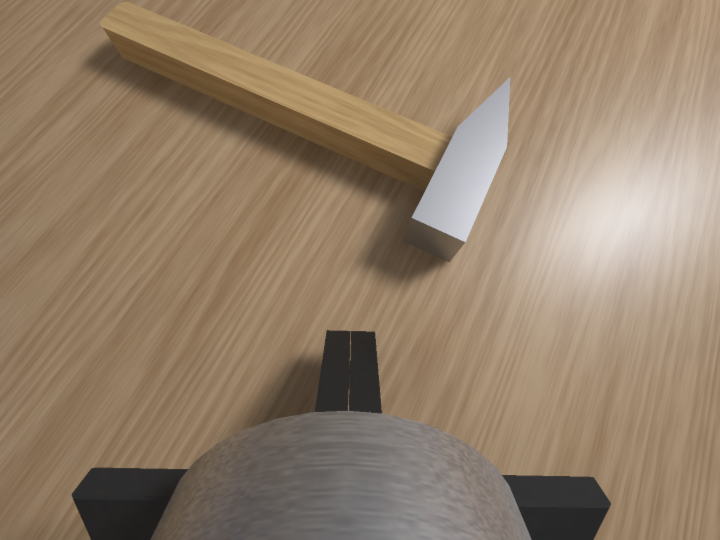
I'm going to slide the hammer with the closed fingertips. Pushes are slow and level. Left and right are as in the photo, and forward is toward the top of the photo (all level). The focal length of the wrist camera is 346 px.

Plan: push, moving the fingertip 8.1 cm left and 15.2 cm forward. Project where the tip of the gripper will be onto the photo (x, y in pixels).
[183, 22]

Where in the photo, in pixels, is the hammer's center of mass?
[436, 166]

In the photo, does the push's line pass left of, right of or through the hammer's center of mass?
Left of it

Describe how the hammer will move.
It slides, and turns clockwise by about 15° (seen from above).

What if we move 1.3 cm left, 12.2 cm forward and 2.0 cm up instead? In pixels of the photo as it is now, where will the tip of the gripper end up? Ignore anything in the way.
[319, 29]
